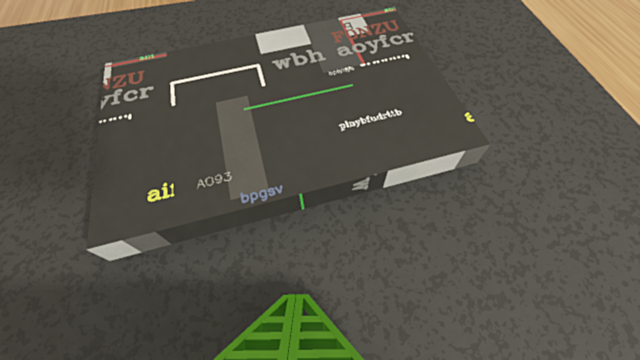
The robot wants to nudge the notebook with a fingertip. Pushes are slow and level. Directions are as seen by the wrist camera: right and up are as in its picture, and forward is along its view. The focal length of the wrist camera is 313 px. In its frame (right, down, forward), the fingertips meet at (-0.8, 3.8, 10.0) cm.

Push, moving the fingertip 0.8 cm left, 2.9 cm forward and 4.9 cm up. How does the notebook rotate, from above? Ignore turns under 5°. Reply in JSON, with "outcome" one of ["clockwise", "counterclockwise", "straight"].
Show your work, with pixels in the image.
The push goes from (296, 299) to (281, 152).
In the image, it goes mostly up.
The center of mass is at (278, 109).
The push's line passes through the center of mass.
Pushing up, through the center of mass, slides it with almost no turn.
Answer: {"outcome": "straight"}
